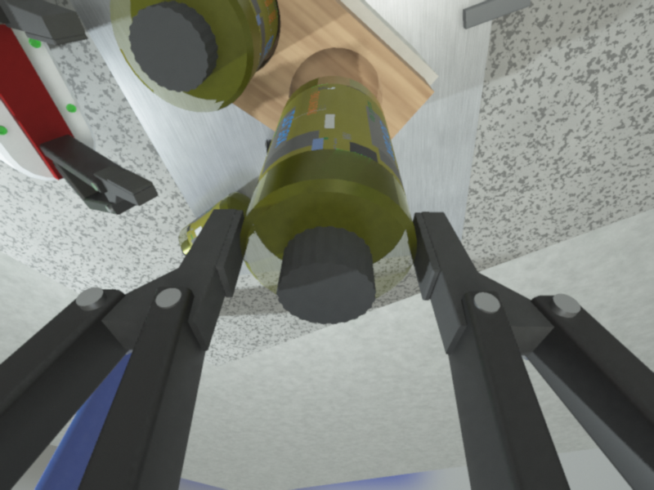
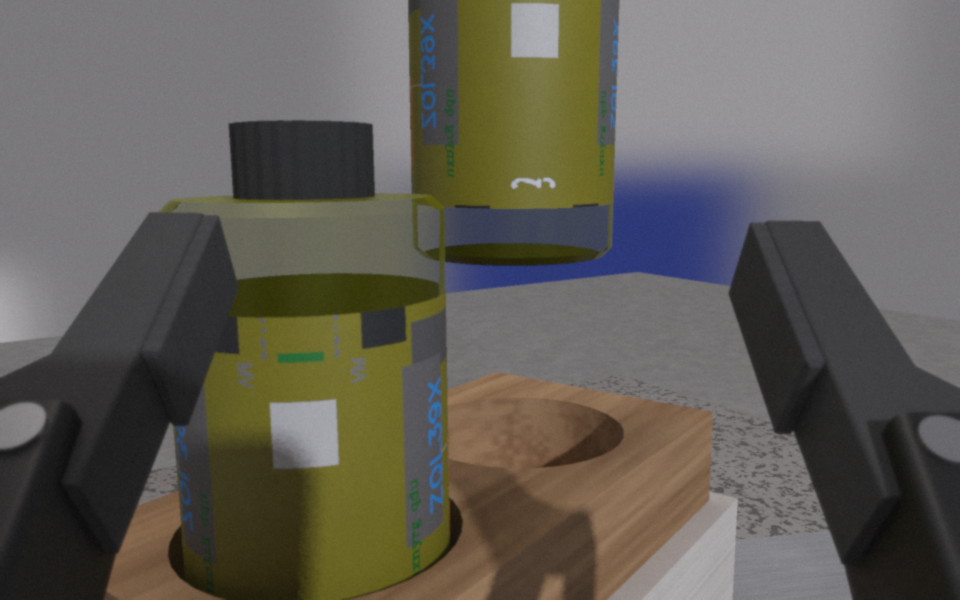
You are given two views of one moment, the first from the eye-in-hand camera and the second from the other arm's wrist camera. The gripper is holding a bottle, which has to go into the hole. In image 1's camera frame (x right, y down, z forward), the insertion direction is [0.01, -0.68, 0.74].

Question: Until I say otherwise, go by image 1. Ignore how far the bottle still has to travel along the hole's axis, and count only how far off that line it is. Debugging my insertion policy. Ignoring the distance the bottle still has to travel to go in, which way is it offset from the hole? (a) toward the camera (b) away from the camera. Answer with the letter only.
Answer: a
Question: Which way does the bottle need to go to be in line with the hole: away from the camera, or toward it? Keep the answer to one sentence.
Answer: It needs to go away from the camera.
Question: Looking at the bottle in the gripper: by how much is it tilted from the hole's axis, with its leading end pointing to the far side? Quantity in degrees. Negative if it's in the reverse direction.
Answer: 0
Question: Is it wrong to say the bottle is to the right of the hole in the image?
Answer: Yes
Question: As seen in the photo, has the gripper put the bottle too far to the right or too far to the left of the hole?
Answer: It has put it too far to the left.
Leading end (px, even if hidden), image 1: [332, 131]
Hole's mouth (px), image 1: [335, 101]
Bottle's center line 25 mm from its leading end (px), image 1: [331, 158]
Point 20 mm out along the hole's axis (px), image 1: [335, 115]
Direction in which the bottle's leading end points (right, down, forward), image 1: [0.03, -0.68, 0.73]
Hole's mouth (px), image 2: [518, 428]
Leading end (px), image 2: [511, 253]
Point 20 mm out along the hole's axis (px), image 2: [518, 349]
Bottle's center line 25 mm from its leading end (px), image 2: [512, 145]
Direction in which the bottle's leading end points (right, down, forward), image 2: [0.00, 0.98, 0.19]
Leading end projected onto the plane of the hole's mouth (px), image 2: [512, 430]
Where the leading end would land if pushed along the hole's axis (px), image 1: [332, 98]
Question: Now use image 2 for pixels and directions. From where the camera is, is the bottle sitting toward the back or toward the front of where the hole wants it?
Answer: front
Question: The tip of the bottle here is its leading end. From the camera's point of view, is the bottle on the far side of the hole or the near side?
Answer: The near side
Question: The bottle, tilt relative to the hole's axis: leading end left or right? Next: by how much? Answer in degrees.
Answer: 0°
